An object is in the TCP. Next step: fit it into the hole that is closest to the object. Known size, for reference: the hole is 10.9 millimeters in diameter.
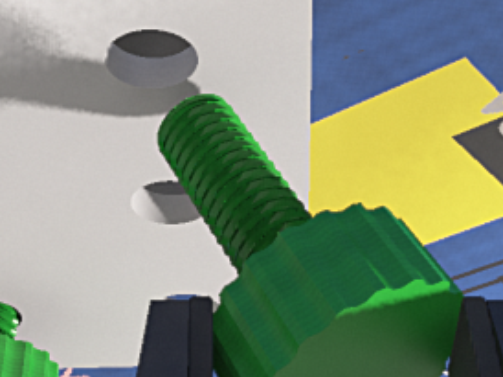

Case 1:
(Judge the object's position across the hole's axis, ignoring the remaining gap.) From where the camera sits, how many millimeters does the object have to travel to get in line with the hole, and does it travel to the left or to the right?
5.0 mm, to the left
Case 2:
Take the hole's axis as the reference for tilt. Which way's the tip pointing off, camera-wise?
Away from the camera.
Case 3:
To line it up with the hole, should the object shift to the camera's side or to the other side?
the camera's side
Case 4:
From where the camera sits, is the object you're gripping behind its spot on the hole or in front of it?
Behind
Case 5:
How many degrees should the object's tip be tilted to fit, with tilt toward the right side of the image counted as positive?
26.3°
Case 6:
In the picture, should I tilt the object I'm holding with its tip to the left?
No
